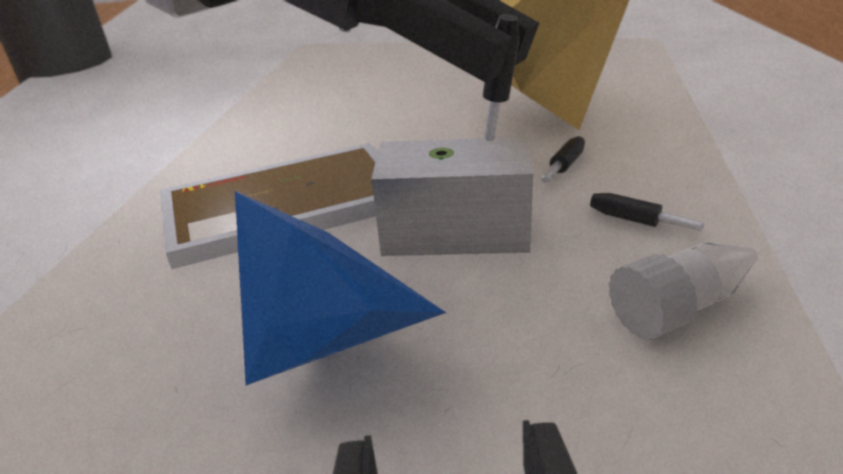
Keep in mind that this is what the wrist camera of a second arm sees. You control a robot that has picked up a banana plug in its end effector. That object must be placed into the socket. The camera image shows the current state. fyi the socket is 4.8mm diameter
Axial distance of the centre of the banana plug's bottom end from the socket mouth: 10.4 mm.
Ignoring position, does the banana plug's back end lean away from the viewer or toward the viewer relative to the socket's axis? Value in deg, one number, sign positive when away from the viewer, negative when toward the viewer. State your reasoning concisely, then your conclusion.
If it were straight, the banana plug would be seen about 65° from end-on
It's seen about 61° from end-on
Its back end leans 65 - 61 = 4° toward the viewer, so its tip points away from the viewer
So: -4

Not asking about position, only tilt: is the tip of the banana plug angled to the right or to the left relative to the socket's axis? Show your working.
Tip at (489, 139)
30 mm back along its center line: (500, 65)
If it were straight, that would be at (488, 62)
The difference has a component of 11.7 px to the right
At about 2.82 px/mm, that's 11.7 / 2.82 = 4.1 mm
Its back end leans asin(4.1 / 30) = 8° that way, so its tip points to the left
So: left

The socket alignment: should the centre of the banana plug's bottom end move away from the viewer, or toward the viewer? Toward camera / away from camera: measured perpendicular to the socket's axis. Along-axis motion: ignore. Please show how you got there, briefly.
Tip at (489, 139), socket at (441, 153)
Gap along the axis ≈ 10.4 mm
Pushed straight in, it lands at (489, 163)
Its miss has a component of 12.3 px toward the viewer
Scale that way ≈ 1.1 px/mm
Offset = 12.3 / 1.1 = 11.2 mm
So: away
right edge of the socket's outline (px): (447, 152)
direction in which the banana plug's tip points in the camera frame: [-0.07, 0.78, 0.62]
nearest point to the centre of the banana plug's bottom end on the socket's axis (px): (440, 129)
